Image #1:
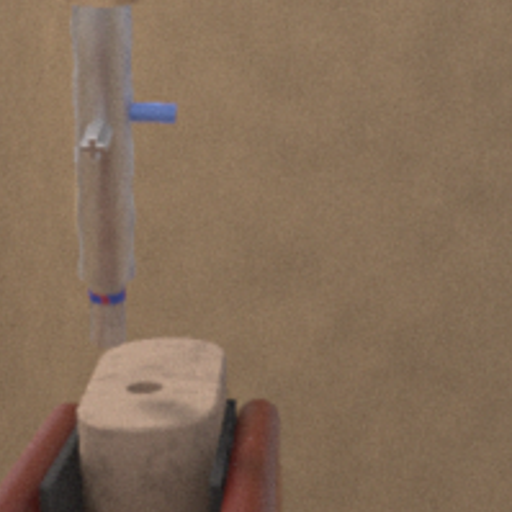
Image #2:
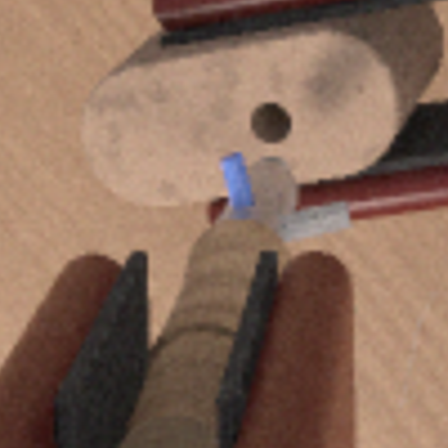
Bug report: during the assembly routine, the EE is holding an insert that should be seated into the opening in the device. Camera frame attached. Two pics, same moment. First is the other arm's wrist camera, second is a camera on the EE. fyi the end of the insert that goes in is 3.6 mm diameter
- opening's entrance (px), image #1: (145, 387)
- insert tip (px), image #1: (108, 340)
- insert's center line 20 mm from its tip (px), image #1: (104, 152)
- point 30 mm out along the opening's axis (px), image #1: (130, 91)
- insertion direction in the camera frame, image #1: [0.03, 0.97, 0.26]
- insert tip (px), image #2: (271, 175)
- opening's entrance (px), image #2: (271, 123)
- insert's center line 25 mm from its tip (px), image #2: (250, 240)
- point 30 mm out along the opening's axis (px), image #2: (180, 229)
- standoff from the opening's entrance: 5 mm
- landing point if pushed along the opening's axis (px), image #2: (285, 157)
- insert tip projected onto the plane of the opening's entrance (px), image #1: (111, 390)

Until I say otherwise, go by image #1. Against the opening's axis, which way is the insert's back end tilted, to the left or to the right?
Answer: right

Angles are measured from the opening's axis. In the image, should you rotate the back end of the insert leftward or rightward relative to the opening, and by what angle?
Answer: Leftward, 2°

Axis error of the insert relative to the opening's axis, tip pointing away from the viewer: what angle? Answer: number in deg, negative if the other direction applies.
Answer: 11

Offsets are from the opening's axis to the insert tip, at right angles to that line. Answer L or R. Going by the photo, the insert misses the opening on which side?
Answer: L

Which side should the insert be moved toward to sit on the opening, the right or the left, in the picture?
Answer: right

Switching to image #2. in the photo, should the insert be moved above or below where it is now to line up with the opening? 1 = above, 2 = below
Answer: 1

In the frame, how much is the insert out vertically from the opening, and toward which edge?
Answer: 3 mm, toward the bottom edge
